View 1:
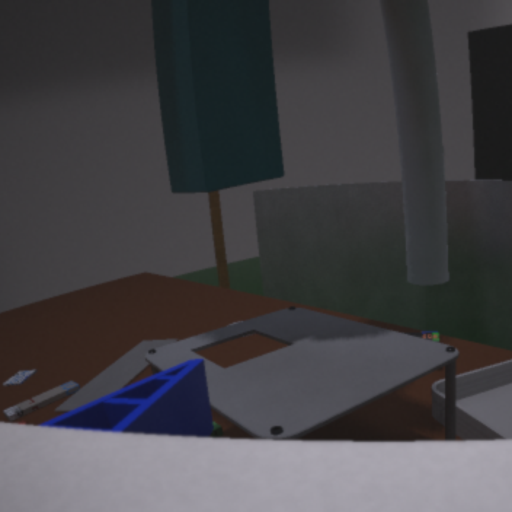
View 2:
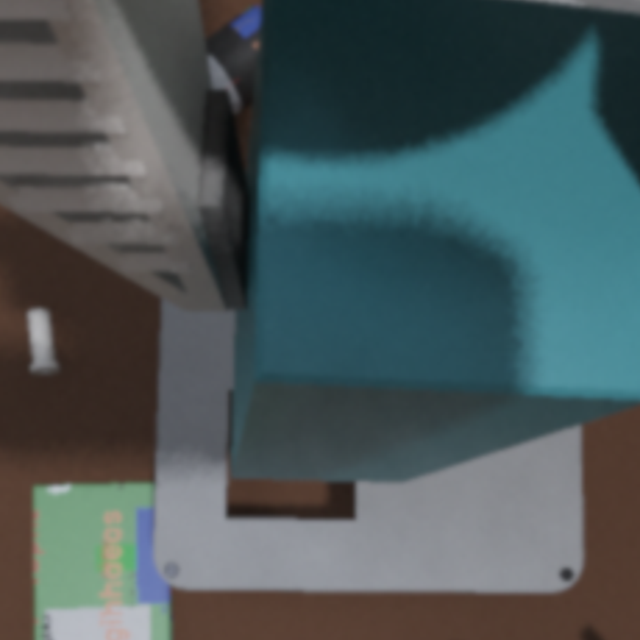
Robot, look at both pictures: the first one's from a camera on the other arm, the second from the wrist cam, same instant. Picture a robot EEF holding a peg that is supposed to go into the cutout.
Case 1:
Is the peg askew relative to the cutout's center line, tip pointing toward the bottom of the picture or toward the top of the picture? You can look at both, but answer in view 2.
up

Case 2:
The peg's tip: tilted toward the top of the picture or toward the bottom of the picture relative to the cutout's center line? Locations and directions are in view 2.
up

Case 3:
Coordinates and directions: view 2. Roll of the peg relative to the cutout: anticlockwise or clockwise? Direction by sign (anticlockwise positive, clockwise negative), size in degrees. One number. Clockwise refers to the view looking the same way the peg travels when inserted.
0

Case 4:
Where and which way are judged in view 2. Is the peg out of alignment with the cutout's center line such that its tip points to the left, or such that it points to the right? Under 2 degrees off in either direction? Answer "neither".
left

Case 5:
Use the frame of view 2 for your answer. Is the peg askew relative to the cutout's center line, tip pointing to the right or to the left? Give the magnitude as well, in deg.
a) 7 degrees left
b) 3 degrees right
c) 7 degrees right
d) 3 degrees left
d
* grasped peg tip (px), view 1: (226, 184)
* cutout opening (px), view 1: (240, 347)
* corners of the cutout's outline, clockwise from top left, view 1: (189, 350), (253, 329), (294, 343), (224, 368)
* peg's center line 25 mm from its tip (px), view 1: (219, 129)
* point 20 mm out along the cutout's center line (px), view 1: (234, 307)
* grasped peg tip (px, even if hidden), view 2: (319, 395)
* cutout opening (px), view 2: (292, 455)
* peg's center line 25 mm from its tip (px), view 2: (331, 378)
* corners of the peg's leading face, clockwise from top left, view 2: (238, 309), (401, 319), (398, 479), (234, 475)
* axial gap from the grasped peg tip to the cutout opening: 0.0773 m
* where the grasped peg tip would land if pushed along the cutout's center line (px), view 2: (307, 452)
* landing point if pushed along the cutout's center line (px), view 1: (246, 348)
